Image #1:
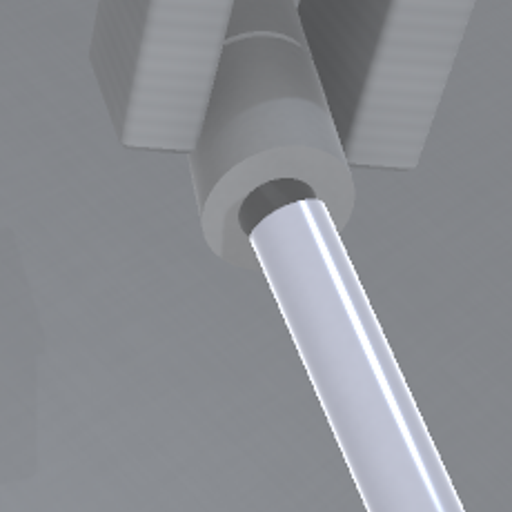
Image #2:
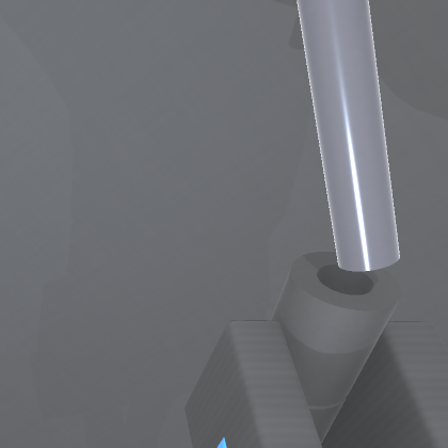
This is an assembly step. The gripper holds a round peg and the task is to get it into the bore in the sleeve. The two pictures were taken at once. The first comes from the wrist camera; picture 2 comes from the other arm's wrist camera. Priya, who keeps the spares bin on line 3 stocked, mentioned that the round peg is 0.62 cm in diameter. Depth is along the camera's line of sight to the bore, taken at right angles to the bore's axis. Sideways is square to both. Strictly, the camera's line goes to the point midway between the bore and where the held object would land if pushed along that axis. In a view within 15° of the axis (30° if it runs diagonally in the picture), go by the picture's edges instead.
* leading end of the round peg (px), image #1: x=287, y=223
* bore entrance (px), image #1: x=277, y=210
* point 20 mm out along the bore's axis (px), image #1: x=320, y=373
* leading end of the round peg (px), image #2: x=368, y=260
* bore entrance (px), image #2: x=344, y=279
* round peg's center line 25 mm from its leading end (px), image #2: x=338, y=47
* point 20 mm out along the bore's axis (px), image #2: x=414, y=128
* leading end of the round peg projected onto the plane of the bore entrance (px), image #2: x=355, y=288
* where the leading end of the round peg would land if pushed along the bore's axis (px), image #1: x=278, y=192
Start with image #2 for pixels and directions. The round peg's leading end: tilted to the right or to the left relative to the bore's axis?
right
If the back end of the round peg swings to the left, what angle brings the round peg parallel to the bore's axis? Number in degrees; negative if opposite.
-26
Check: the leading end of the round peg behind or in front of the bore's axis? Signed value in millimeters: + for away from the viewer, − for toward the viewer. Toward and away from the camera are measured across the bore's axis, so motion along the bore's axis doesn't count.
-1.2
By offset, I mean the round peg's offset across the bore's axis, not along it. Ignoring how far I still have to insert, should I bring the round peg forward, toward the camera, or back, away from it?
I should bring it back.
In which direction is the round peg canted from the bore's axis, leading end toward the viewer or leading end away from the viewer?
toward
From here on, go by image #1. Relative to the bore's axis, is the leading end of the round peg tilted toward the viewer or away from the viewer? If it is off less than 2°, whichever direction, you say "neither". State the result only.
toward
